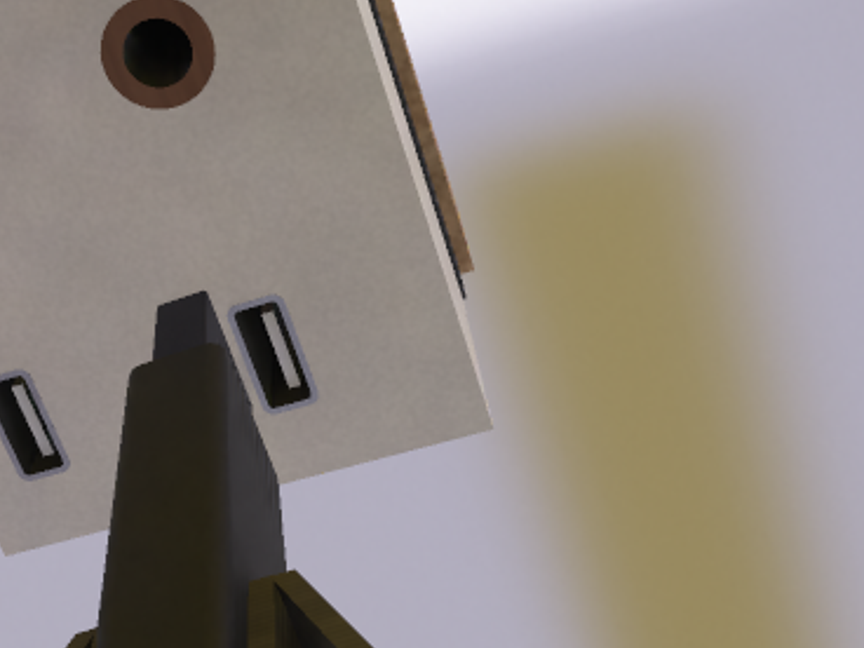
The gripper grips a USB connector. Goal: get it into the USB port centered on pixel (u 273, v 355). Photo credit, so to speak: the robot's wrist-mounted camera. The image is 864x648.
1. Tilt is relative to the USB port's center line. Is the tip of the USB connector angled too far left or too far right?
Too far left
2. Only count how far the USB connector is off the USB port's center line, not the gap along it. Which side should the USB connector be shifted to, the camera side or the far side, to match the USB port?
The far side, 13.5 mm.
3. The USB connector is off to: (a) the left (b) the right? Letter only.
a
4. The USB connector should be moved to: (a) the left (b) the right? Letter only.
b
